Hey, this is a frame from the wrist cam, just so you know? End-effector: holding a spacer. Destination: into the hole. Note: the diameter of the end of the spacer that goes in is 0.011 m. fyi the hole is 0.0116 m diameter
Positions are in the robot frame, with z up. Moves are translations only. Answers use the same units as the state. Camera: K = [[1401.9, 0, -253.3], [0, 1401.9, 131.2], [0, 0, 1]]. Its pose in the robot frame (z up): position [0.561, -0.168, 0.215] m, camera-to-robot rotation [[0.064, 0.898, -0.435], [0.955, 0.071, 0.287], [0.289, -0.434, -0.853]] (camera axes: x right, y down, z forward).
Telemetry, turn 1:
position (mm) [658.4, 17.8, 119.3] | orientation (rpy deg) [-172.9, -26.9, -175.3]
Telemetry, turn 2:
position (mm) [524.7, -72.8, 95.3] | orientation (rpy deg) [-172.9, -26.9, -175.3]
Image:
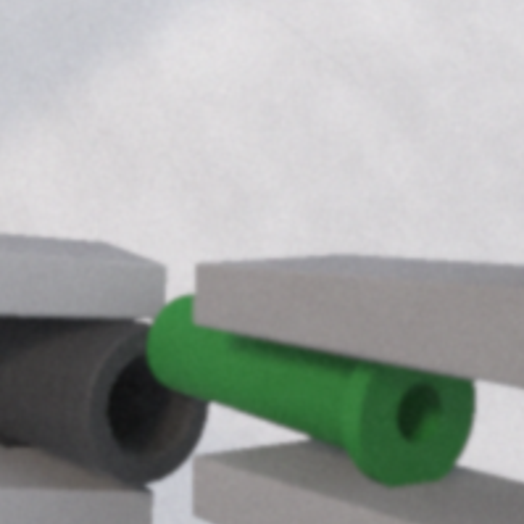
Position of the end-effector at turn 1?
[658.4, 17.8, 119.3]
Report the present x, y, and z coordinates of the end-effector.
[524.7, -72.8, 95.3]
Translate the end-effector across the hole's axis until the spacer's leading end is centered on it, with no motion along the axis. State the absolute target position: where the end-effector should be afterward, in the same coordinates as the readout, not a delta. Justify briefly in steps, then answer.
Now at [524.7, -72.8, 95.3]
Move by [6.7, -4.0, -2.8]
x: 524.7 + 6.7 = 531.4
y: -72.8 - 4.0 = -76.8
z: 95.3 - 2.8 = 92.5
=> [531.4, -76.8, 92.5]
